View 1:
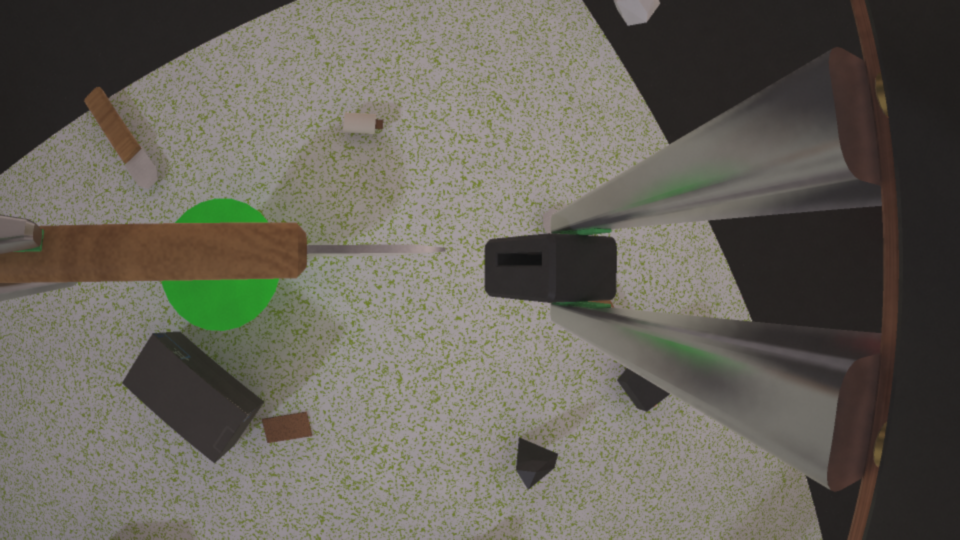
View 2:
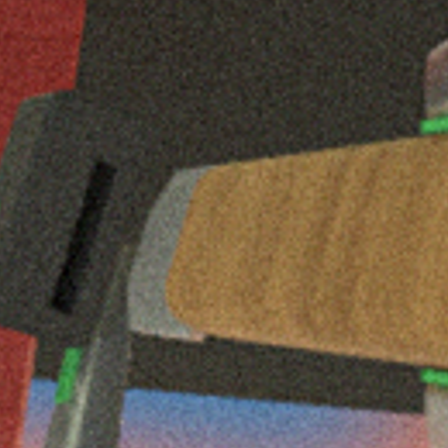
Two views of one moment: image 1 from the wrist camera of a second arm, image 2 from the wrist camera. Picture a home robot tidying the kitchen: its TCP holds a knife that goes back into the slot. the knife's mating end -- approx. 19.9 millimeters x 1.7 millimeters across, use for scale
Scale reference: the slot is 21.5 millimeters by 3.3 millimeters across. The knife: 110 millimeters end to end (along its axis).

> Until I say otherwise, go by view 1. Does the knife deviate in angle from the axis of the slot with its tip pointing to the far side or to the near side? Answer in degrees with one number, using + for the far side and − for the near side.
-1
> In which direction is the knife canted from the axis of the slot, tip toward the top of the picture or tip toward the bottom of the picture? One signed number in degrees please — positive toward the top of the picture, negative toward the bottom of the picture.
1
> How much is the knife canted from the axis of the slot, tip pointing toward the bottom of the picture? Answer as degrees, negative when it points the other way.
-1
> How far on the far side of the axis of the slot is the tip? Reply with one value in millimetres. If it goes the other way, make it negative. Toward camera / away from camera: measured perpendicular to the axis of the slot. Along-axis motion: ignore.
-0.8
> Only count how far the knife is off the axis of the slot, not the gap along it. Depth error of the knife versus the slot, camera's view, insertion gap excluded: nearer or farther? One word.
nearer
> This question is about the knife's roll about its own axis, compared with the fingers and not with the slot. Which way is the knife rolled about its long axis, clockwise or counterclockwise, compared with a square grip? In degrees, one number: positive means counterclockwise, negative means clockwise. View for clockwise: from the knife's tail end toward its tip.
-17
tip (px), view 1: [437, 250]
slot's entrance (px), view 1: [517, 259]
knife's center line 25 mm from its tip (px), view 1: [330, 251]
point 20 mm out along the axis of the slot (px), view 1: [444, 258]
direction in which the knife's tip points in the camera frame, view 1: [0.90, -0.01, 0.43]
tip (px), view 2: [141, 251]
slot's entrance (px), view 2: [84, 237]
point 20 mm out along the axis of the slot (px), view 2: [125, 240]
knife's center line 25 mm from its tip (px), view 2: [204, 251]
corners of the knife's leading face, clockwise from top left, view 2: [149, 212], [155, 214], [133, 290], [126, 288]
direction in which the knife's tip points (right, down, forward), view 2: [-0.31, -0.02, 0.95]
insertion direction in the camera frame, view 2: [-0.32, -0.06, 0.95]
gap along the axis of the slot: 22.4 mm
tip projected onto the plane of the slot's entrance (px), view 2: [93, 246]
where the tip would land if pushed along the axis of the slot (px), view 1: [518, 252]
